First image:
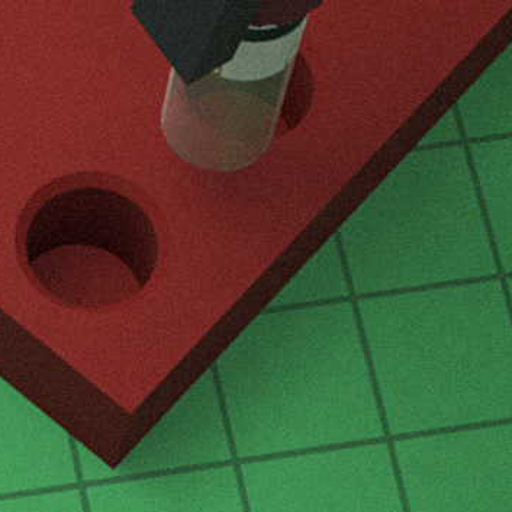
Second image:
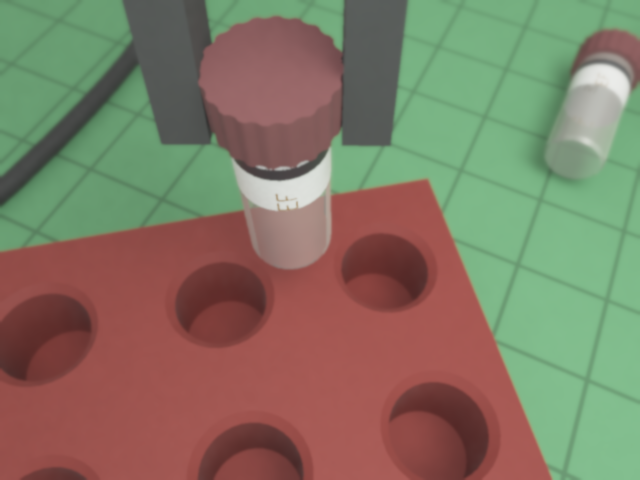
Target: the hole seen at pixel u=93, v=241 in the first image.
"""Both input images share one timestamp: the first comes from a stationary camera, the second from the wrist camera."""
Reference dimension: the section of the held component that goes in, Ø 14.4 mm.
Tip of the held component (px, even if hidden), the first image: (216, 127)
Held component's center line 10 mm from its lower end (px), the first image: (227, 81)
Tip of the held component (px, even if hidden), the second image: (291, 235)
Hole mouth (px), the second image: (385, 265)
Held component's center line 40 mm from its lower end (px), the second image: (272, 81)
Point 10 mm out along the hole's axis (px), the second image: (392, 238)
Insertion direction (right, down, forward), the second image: [-0.04, 0.54, 0.84]
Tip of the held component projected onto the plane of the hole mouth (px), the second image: (291, 266)
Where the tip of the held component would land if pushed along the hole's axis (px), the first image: (204, 167)

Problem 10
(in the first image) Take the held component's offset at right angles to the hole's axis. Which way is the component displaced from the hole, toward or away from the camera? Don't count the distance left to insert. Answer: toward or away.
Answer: away

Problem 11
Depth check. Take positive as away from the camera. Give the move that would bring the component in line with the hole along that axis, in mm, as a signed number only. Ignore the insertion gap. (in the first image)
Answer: -14.5

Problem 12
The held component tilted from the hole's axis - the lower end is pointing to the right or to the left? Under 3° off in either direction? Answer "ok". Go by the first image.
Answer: ok

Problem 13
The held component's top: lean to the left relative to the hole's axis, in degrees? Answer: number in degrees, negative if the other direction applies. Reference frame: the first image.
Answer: 1

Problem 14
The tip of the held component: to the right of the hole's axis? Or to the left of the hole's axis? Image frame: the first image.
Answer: Right

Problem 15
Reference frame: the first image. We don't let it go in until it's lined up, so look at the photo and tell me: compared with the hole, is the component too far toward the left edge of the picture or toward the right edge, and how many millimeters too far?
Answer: Toward the right edge, 11.5 mm

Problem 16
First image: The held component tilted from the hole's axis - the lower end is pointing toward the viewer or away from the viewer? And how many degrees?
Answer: Toward, 5°

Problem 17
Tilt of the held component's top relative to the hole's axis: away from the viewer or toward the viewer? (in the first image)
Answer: Away

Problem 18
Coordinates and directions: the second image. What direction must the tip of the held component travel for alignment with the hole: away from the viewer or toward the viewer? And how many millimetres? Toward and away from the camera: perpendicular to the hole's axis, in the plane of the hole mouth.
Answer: Away, 2.6 mm

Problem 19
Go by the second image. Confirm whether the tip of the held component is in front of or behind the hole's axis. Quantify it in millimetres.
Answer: In front, 2.6 mm

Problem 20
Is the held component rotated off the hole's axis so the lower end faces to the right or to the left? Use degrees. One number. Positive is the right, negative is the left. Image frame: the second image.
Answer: 2

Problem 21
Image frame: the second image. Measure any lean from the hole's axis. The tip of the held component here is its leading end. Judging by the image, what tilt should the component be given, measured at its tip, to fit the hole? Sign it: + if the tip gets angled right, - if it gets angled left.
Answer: -2°
